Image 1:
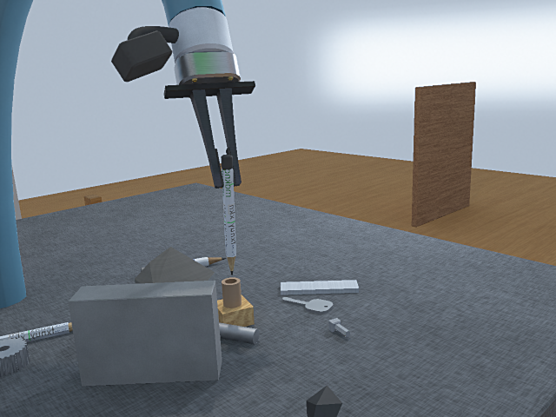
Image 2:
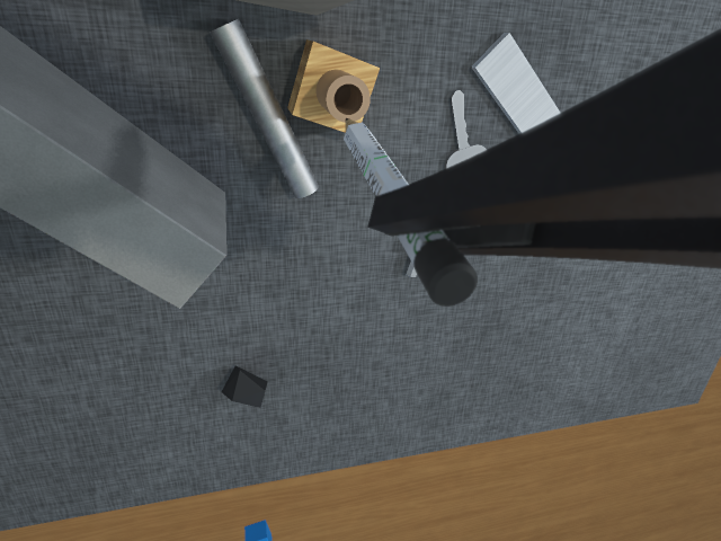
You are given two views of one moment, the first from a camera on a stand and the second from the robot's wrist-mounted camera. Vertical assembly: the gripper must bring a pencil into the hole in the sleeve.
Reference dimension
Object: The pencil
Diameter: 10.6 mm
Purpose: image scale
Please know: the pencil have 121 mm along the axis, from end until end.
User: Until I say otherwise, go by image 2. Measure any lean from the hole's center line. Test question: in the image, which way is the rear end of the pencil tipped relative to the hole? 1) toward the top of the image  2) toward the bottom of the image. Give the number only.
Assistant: 2
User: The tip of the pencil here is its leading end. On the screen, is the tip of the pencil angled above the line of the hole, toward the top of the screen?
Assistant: Yes
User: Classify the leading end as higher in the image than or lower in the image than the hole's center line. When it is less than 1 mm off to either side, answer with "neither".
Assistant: Lower
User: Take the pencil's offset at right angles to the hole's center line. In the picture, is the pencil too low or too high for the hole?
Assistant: It's too low in the picture.
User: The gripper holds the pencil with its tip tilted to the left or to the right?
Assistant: The tip is tilted to the right.
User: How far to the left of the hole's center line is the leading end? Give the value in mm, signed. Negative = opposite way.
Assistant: 3.0
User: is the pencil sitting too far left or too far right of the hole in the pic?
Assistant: too far left
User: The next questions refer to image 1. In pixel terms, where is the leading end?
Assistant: (232, 275)
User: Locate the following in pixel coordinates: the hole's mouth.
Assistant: (230, 281)
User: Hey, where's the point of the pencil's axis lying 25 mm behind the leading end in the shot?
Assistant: (230, 252)
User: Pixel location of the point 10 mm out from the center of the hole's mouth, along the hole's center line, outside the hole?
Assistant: (230, 271)
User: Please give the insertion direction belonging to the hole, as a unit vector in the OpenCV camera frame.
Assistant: [0.04, 0.96, 0.26]
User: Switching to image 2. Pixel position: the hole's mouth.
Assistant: (348, 99)
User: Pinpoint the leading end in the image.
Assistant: (346, 119)
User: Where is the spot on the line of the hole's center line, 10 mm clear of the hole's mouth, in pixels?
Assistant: (354, 103)
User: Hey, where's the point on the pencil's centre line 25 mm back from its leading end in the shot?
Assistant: (359, 138)
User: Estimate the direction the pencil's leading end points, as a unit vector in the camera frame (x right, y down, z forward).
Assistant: [-0.22, -0.54, 0.81]
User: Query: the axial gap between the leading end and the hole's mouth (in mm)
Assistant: 9.0 mm
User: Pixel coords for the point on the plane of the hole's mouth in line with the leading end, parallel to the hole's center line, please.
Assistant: (342, 115)
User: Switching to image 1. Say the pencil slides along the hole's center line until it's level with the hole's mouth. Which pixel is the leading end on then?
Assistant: (232, 283)
